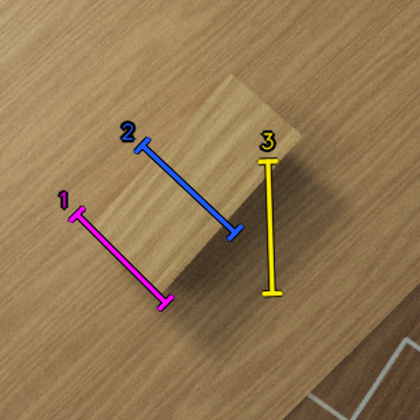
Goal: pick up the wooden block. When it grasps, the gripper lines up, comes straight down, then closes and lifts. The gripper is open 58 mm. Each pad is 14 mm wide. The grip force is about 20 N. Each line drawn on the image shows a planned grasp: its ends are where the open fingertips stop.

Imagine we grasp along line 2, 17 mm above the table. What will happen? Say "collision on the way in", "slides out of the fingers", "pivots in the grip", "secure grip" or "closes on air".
secure grip
